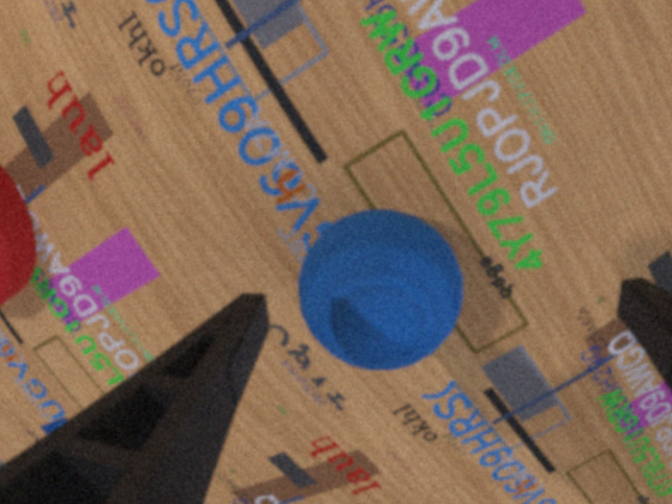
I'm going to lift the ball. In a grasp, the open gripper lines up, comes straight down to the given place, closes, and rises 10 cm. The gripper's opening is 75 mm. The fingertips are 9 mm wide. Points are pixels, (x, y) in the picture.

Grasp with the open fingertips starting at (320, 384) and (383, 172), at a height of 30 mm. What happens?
It's held firmly, and lifts cleanly.
